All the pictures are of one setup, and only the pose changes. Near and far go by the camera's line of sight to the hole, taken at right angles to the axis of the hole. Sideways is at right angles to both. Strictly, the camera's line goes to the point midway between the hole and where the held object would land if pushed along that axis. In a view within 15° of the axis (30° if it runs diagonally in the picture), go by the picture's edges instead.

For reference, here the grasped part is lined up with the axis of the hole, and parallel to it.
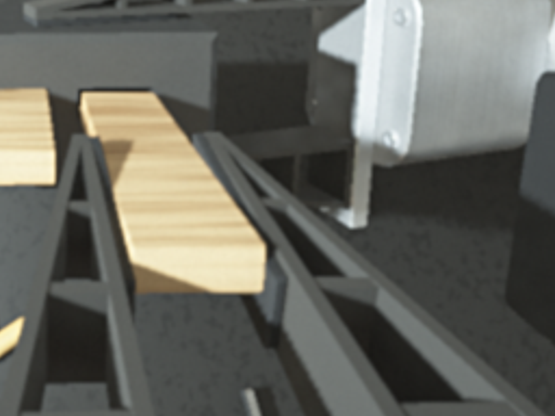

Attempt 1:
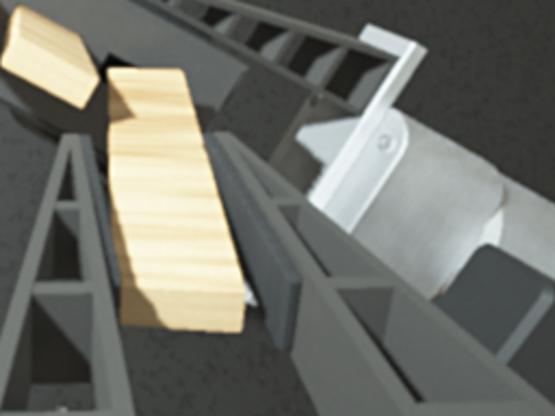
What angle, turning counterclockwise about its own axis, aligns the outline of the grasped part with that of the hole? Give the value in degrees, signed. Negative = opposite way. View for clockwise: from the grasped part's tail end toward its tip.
-29
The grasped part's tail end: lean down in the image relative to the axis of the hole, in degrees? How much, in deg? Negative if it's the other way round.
9
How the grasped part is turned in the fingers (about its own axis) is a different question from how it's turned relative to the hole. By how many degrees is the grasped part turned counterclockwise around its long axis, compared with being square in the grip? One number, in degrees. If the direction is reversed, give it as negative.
1
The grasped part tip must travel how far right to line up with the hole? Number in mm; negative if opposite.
-1.4
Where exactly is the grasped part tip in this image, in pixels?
(144, 82)
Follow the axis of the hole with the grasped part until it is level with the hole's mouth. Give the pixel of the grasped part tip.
(138, 74)

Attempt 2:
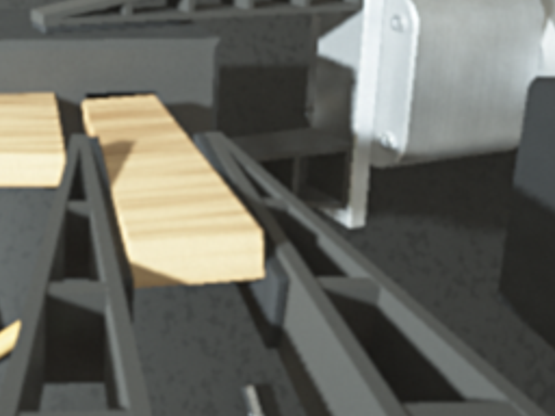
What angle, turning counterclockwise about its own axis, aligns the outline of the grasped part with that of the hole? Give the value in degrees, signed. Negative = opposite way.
-4
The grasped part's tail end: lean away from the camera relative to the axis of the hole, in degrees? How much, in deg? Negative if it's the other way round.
-2
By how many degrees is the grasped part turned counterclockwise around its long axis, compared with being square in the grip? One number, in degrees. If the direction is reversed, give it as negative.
4
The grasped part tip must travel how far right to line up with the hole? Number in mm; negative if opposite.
0.8
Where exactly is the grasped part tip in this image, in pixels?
(119, 111)
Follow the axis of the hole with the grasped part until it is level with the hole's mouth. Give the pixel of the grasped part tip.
(115, 102)

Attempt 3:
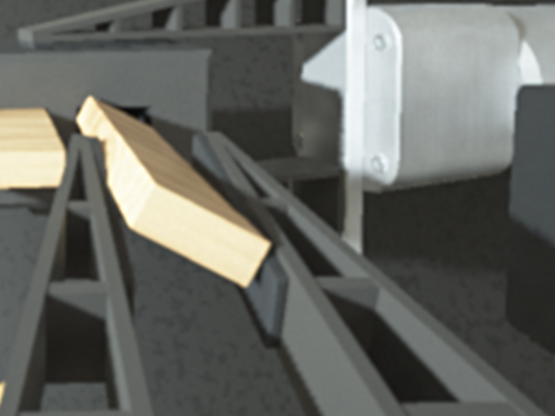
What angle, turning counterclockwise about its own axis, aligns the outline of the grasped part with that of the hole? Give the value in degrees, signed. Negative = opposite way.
28
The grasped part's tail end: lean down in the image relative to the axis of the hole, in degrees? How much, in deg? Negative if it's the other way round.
0
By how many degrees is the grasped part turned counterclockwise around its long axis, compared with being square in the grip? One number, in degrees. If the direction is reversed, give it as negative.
-28
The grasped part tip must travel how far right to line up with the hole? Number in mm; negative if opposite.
0.4
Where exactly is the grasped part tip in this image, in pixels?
(114, 124)
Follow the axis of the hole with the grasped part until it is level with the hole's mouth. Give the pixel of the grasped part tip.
(112, 122)

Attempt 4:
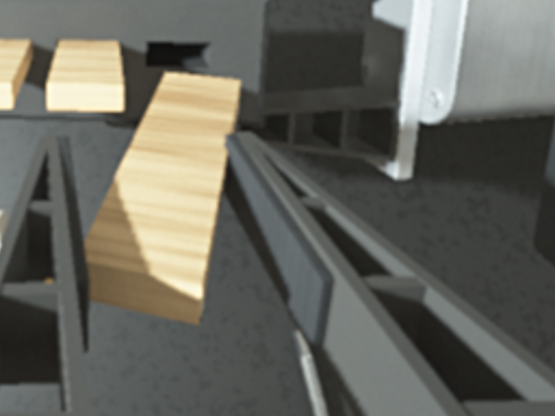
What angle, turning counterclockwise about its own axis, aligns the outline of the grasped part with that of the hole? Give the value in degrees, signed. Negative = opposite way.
0
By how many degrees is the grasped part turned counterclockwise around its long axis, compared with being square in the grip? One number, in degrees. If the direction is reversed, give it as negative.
1
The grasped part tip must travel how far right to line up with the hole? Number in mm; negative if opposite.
-1.5
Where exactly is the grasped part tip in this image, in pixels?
(201, 89)
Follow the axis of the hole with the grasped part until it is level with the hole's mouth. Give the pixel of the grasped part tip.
(184, 54)

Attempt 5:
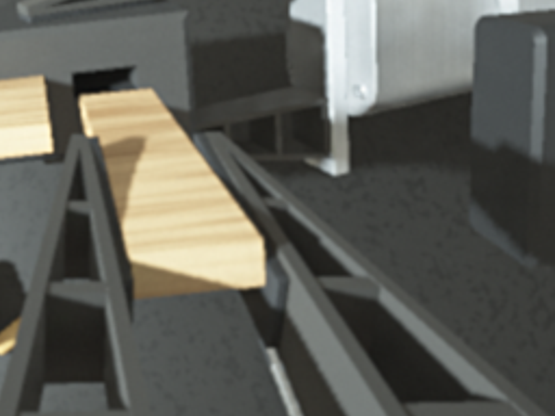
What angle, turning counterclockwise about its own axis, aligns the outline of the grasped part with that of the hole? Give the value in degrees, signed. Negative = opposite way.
0
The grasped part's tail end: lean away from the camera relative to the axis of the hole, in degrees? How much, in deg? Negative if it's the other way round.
0
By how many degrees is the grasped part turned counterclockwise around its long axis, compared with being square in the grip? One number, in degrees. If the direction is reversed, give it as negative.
6
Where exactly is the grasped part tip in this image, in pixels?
(117, 105)
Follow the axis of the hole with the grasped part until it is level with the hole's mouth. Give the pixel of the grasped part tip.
(104, 80)

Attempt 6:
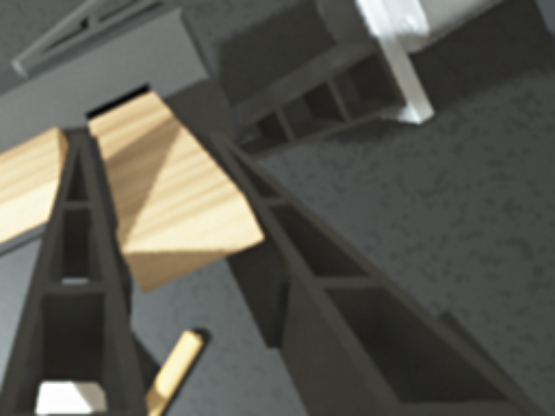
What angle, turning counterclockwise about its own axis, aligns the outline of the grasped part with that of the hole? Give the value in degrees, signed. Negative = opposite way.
0
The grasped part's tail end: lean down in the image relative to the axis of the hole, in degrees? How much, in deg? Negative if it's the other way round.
0
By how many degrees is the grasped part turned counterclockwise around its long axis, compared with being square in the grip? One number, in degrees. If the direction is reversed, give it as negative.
26
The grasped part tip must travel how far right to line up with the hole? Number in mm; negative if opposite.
-0.1
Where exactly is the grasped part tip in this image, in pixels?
(126, 119)
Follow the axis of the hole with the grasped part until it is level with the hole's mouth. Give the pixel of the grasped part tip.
(123, 111)

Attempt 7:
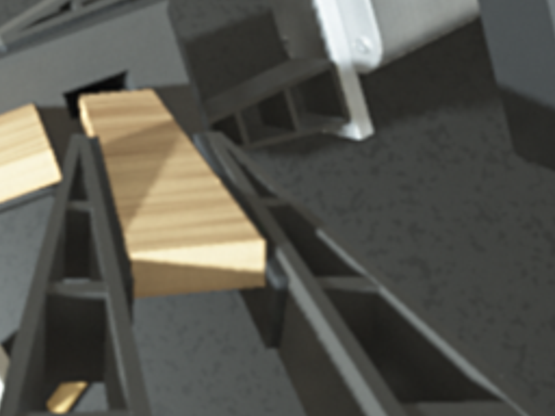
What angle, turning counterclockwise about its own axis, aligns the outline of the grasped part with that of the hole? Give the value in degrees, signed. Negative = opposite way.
13
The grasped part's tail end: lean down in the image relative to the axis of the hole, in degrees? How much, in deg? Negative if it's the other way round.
5
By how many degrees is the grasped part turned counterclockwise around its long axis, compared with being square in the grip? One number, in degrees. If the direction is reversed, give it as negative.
5
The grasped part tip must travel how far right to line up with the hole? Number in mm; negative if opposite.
-2.1
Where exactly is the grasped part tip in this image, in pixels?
(117, 105)
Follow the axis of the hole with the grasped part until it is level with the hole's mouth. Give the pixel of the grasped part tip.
(108, 97)
